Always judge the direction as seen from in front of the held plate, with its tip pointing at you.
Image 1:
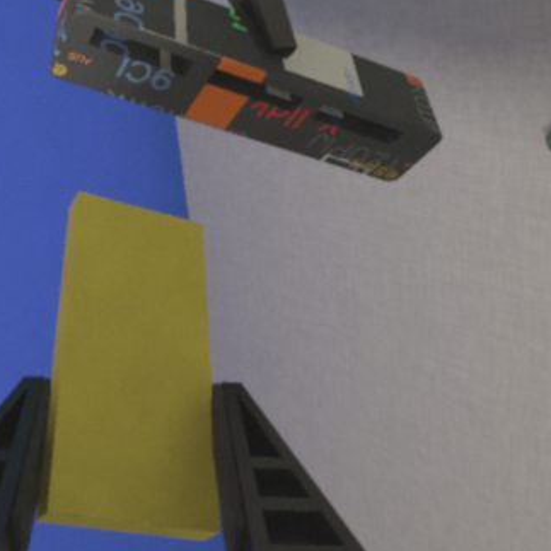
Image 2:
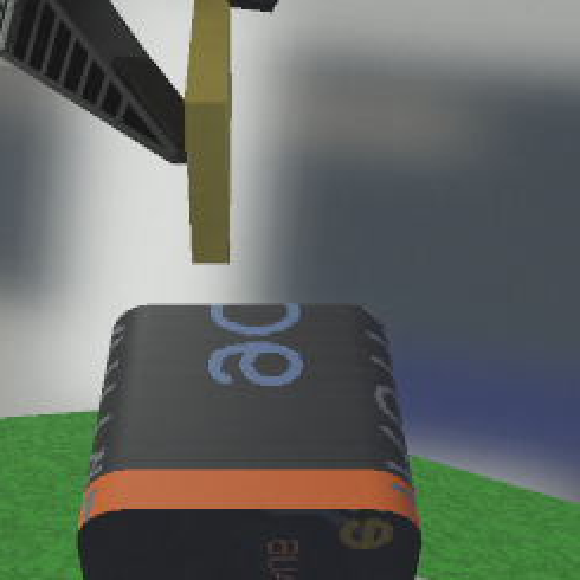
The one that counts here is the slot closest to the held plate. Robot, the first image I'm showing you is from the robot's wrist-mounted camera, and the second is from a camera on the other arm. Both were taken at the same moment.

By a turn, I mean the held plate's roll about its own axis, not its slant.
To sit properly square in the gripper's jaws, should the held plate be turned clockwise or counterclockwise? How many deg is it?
21 deg clockwise
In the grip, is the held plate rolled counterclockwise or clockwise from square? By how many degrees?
21 deg counterclockwise
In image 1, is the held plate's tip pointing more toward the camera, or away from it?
away
